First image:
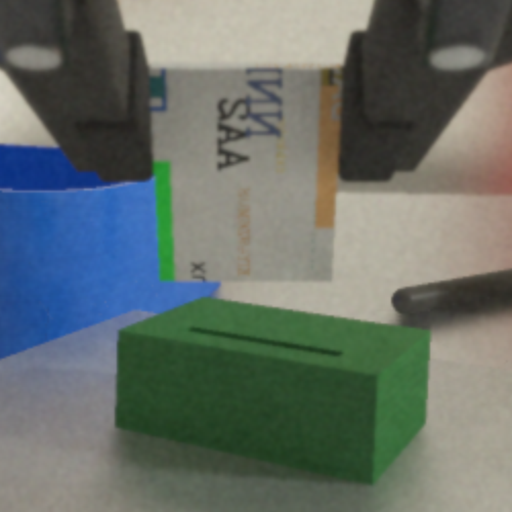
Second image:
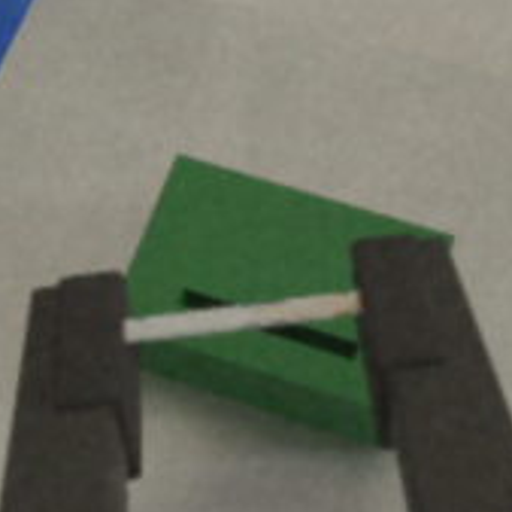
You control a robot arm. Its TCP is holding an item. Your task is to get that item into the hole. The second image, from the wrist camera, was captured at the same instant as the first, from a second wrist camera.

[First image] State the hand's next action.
Swing the item's upper end 22.9° further from the camera, pivoting on its bottom. Turn it 26.1° clockwise, as seen from its upper end. Move the item 2.6 mm to the right and 3.4 mm further from the camera. Then push it straight in.
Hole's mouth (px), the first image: (261, 340)
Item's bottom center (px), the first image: (245, 278)
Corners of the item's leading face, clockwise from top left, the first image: (160, 274), (330, 274), (332, 282), (159, 282)
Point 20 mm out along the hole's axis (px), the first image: (266, 203)
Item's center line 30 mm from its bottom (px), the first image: (245, 80)
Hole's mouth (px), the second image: (267, 323)
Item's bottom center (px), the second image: (248, 319)
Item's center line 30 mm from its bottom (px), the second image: (242, 316)
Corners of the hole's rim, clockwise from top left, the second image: (183, 287), (360, 343), (354, 360), (176, 304)
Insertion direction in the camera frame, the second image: [0.05, 0.44, 0.90]
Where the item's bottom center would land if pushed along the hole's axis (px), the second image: (250, 349)
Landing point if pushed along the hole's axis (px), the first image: (243, 346)
